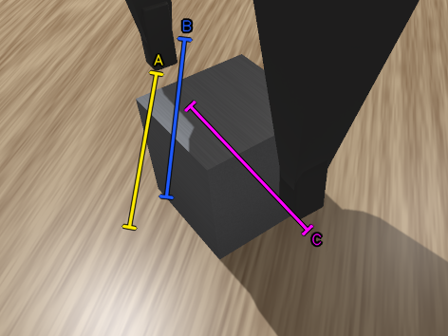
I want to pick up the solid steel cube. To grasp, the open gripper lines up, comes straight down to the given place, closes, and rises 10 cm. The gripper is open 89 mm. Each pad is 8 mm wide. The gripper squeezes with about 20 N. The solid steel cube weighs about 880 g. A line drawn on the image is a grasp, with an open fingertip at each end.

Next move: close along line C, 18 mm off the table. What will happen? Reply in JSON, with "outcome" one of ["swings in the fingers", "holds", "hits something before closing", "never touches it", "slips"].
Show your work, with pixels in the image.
Open fingertips: [190, 106] and [307, 230]
Way in: clear.
The fingers overlap it by 31 mm from their tips.
Width at the pads: 48 mm
Once gripped, the pads press on it head-on.
Weight: about 880 g
Center of mass: [230, 154], 5 mm horizontally from the middle of where it's gripped
The pads can hold that.
Answer: {"outcome": "holds"}
